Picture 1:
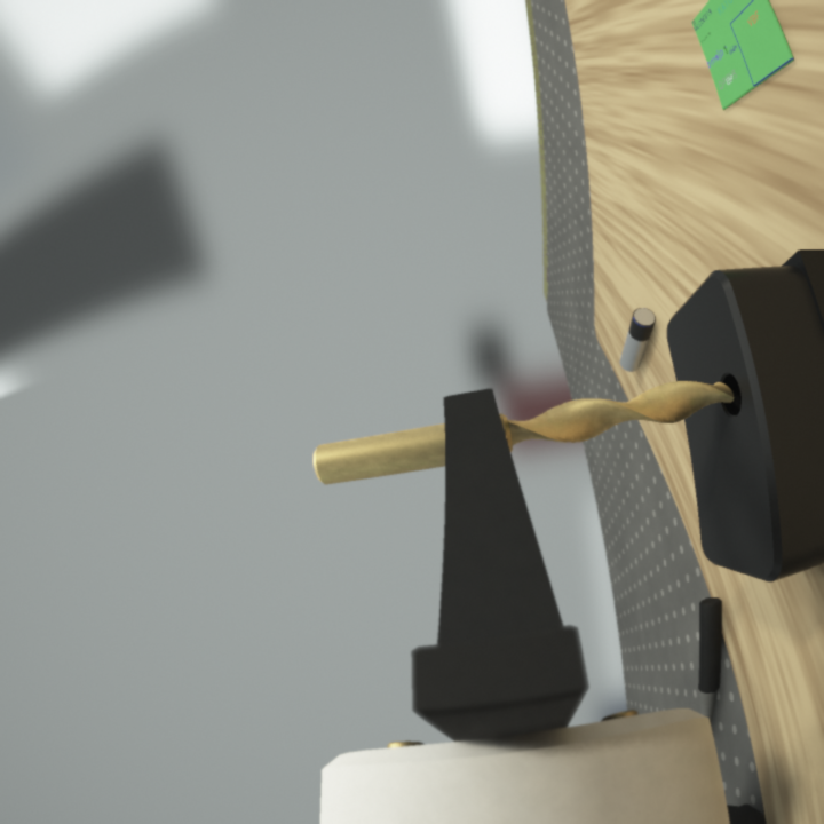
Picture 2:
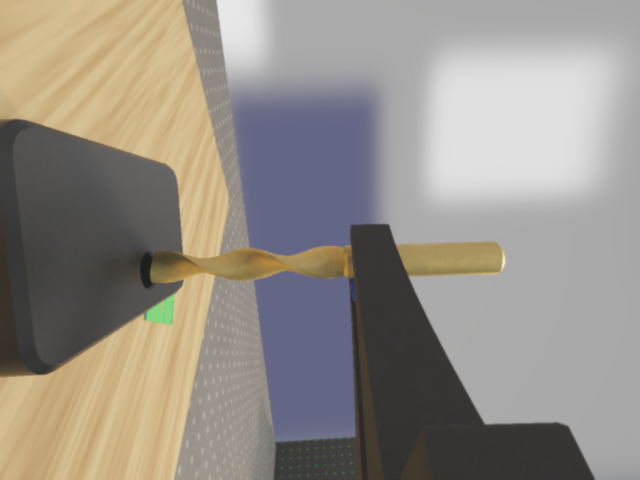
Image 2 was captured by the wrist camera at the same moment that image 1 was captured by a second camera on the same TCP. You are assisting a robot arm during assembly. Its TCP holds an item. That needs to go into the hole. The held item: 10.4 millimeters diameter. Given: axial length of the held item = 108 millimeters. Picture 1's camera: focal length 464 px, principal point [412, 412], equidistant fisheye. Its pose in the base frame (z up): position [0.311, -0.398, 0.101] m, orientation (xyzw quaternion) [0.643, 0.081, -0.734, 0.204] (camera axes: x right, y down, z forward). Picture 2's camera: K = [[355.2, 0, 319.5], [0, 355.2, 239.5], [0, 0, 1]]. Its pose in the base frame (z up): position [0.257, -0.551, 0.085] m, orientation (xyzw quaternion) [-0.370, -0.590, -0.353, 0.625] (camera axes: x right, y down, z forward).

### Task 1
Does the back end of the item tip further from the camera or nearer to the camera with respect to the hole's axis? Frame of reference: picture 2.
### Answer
Nearer
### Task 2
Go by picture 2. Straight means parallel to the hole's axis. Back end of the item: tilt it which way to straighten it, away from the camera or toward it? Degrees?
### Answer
Away from the camera, 1.8°
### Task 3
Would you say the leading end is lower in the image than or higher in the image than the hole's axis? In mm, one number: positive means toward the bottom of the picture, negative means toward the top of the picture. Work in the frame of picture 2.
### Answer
-1
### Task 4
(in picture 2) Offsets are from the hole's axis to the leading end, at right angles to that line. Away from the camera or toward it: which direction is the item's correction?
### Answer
Toward the camera.
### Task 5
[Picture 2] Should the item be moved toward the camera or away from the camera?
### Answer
toward the camera
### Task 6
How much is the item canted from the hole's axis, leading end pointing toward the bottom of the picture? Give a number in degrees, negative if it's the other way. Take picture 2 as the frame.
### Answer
-1.2
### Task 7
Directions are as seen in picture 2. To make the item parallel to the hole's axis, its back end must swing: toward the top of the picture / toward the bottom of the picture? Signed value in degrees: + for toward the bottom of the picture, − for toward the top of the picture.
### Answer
-1.2
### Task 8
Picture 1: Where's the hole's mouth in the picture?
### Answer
[730, 395]
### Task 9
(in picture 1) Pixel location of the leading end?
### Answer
[723, 392]
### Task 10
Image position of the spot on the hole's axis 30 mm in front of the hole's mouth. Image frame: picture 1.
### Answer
[628, 412]
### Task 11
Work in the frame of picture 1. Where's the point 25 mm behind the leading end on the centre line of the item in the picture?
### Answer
[641, 408]
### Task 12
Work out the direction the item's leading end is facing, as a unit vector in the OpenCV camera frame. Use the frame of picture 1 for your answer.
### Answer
[0.97, -0.18, -0.14]
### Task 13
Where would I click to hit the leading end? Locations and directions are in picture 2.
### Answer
[154, 266]
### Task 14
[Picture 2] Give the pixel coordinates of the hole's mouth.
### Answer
[149, 270]
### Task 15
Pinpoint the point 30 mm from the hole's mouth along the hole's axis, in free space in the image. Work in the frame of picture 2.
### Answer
[246, 265]
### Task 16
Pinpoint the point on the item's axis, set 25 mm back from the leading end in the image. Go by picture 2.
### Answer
[234, 264]
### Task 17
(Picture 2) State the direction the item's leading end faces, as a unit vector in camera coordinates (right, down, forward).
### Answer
[-1.00, 0.03, 0.00]
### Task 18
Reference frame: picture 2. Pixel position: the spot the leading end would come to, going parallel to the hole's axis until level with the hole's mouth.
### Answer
[150, 266]
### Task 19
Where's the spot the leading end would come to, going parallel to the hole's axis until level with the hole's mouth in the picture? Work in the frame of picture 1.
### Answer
[727, 391]
